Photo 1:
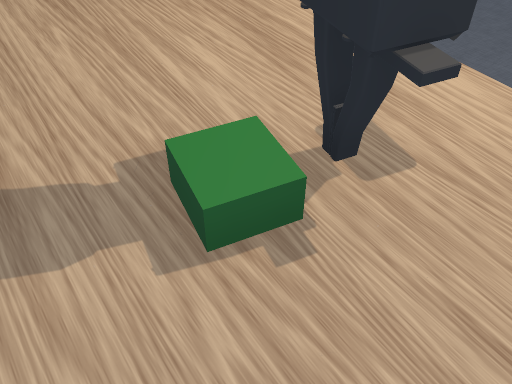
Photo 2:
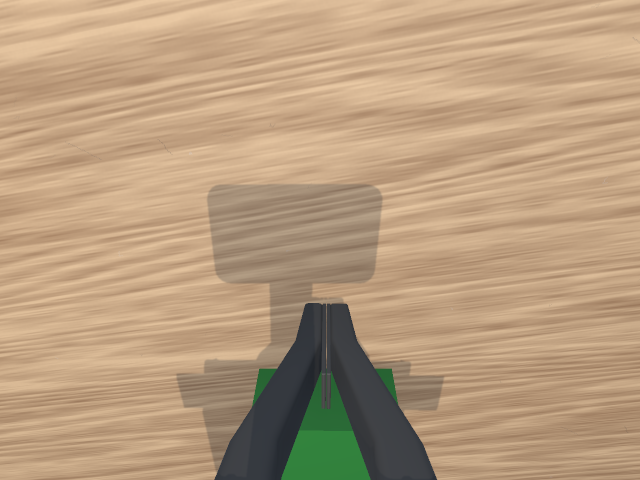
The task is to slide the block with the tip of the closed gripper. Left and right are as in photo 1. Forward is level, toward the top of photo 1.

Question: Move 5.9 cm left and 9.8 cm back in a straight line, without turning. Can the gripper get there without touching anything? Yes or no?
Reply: No
